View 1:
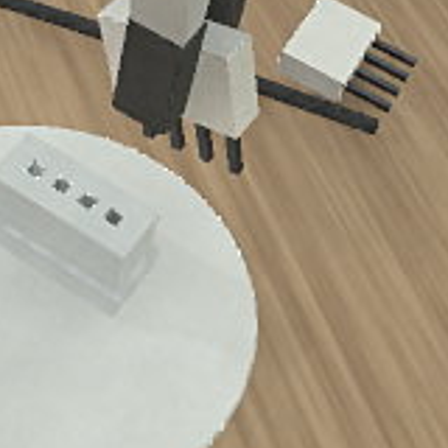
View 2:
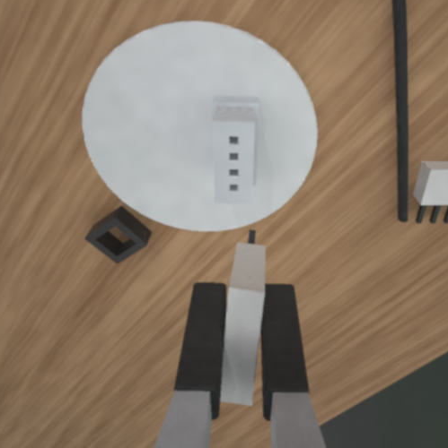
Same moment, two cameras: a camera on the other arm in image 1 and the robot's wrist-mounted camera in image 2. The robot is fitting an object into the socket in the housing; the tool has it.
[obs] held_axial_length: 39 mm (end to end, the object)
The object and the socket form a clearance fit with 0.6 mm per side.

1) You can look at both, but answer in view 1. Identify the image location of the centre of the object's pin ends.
(192, 152)
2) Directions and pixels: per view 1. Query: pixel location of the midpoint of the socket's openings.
(74, 192)
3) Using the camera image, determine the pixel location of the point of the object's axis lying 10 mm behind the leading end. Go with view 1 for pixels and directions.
(188, 121)
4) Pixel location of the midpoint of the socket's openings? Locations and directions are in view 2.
(233, 165)
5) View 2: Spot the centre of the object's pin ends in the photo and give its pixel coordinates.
(249, 262)
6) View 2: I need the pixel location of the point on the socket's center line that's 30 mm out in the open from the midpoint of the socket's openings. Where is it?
(229, 212)
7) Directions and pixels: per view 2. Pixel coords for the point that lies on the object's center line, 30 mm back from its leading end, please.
(243, 323)
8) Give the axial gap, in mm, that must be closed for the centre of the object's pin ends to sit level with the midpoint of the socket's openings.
29 mm
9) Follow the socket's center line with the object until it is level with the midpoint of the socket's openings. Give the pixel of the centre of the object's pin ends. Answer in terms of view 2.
(249, 211)
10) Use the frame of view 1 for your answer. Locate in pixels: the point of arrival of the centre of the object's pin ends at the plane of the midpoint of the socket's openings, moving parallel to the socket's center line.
(171, 223)
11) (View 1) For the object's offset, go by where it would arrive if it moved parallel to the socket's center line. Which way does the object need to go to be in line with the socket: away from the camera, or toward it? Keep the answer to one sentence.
It needs to go away from the camera.
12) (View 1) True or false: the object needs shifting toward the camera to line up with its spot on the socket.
False
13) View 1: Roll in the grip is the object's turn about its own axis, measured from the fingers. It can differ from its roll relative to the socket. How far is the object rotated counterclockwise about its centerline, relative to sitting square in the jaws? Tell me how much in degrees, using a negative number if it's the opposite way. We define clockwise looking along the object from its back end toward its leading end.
-4
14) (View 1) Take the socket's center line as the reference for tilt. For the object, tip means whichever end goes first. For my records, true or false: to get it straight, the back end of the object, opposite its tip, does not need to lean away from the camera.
True
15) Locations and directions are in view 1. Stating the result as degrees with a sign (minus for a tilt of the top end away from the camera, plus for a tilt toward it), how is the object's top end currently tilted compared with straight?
-3°
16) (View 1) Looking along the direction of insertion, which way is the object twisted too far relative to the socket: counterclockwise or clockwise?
clockwise
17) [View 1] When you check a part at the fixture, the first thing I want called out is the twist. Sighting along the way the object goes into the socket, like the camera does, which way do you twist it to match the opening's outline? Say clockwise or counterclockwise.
counterclockwise
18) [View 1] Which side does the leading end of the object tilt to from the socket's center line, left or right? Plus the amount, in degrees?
right, 17 deg
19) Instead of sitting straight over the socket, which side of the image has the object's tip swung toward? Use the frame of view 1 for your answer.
Right
